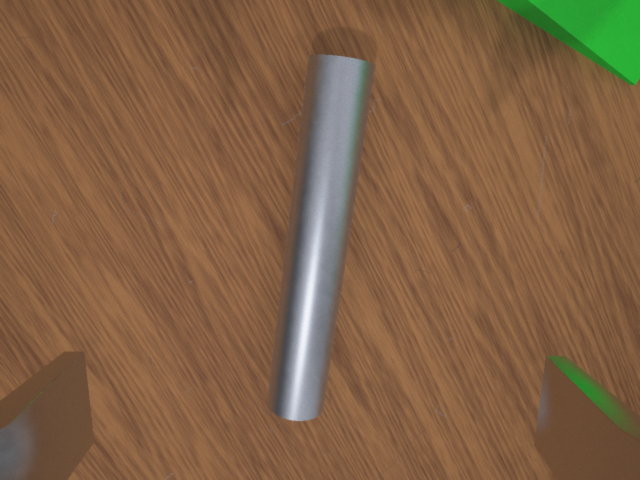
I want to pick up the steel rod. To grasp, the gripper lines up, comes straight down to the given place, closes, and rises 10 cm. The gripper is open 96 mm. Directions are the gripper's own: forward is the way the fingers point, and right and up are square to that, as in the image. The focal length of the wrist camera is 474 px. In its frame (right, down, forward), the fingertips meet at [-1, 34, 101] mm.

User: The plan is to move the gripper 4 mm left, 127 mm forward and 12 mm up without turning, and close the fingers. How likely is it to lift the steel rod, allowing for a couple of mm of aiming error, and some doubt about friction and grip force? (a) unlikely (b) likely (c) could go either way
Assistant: a

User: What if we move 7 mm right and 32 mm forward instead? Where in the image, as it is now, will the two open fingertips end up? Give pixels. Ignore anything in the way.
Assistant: [166, 335] and [511, 338]

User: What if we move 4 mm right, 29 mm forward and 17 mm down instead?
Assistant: [159, 395] and [501, 398]

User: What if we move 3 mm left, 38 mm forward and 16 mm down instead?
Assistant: [145, 375] and [465, 377]

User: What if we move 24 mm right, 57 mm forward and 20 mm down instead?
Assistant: [244, 359] and [525, 361]
